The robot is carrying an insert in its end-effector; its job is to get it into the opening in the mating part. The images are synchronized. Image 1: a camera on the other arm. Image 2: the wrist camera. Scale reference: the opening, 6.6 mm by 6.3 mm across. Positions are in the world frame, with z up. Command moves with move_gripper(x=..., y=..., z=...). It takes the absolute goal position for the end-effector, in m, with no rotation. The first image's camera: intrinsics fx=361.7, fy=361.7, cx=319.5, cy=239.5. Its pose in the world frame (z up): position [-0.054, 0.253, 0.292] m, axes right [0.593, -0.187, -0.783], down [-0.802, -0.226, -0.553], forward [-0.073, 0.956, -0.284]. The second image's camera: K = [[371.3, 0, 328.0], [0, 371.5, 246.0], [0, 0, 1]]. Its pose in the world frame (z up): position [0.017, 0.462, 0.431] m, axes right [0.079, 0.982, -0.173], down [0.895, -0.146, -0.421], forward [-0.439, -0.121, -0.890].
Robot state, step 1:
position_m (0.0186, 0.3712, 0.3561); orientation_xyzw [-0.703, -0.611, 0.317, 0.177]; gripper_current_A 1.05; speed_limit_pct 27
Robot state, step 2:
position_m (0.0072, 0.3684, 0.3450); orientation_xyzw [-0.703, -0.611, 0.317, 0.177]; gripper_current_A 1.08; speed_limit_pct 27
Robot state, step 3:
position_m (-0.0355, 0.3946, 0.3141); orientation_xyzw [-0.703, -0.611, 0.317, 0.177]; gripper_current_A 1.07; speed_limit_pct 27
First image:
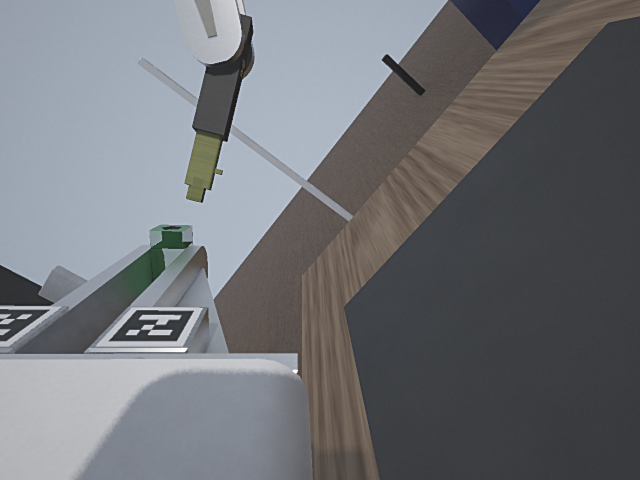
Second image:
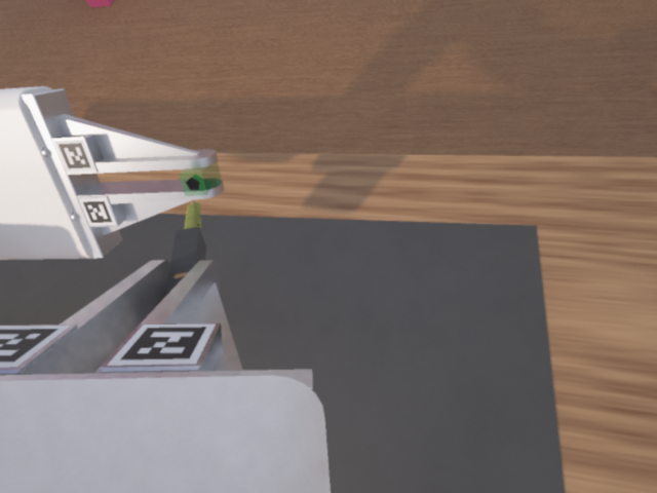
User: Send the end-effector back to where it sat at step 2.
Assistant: move_gripper(x=0.0072, y=0.3684, z=0.3450)
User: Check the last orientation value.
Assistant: [-0.703, -0.611, 0.317, 0.177]
